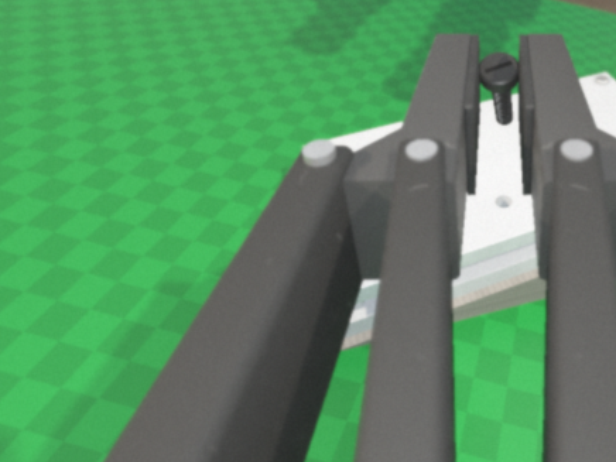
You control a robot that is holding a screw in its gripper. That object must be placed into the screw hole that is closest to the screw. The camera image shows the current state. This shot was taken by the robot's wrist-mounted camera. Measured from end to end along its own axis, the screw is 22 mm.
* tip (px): [504, 118]
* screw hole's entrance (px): [503, 201]
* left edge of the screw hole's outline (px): [494, 201]
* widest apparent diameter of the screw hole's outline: 18 px
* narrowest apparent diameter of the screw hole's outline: 13 px
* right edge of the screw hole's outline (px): [512, 201]
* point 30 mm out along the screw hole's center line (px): [504, 122]
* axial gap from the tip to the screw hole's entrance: 31.0 mm
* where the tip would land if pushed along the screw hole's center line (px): [503, 199]
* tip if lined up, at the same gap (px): [504, 119]

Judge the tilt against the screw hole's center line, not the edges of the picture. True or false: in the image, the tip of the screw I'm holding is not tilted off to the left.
True

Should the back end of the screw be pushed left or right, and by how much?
Right, 4°

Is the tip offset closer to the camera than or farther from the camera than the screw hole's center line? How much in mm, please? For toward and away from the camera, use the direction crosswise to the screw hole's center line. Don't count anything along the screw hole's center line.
farther, 0.6 mm

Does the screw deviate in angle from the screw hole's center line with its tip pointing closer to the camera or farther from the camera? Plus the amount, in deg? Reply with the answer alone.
farther, 20°

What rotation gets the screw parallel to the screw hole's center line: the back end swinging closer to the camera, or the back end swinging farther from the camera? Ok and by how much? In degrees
farther, 20°
